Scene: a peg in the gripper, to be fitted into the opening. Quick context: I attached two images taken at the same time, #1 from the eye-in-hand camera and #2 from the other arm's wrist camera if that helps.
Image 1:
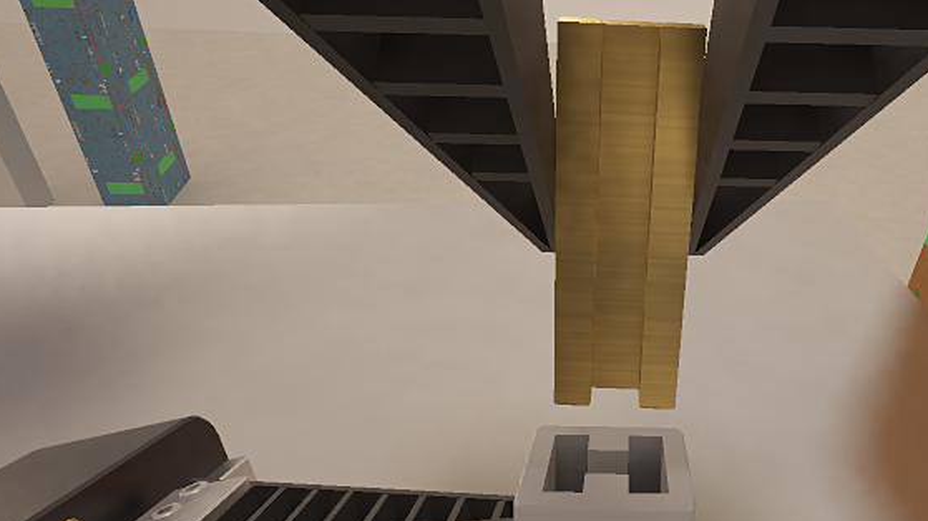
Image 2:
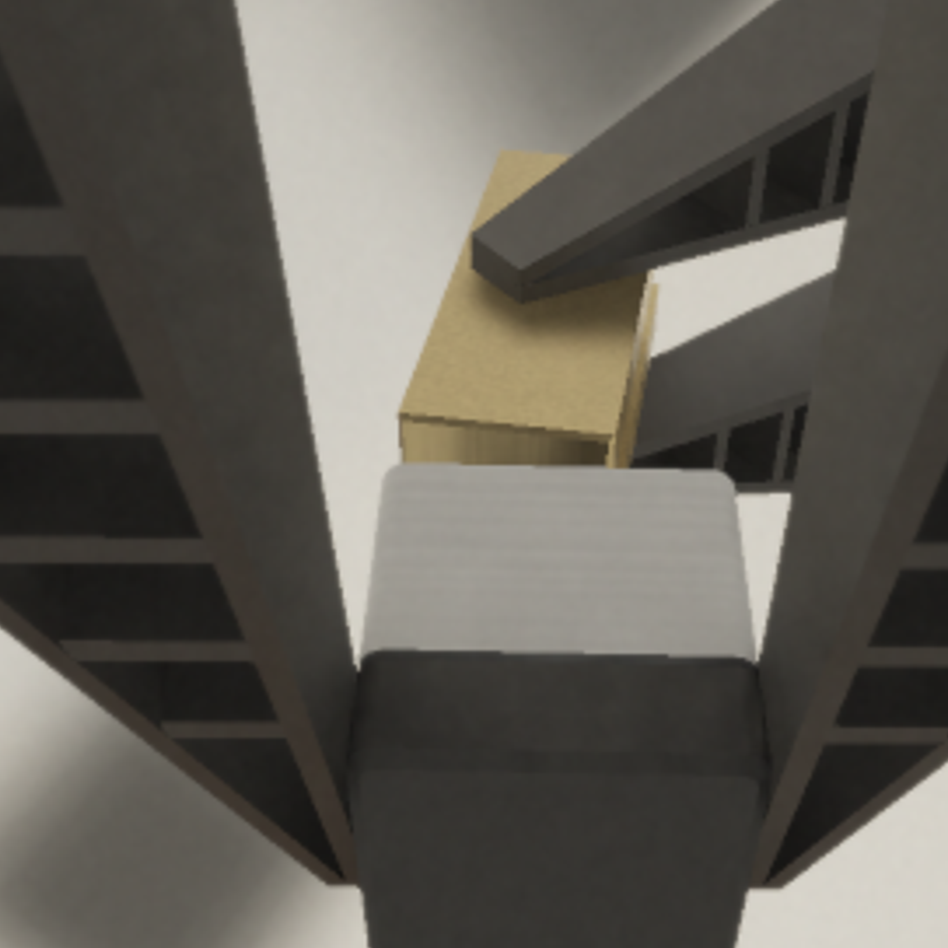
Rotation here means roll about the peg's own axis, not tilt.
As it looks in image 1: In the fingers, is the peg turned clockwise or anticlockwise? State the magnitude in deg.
0°
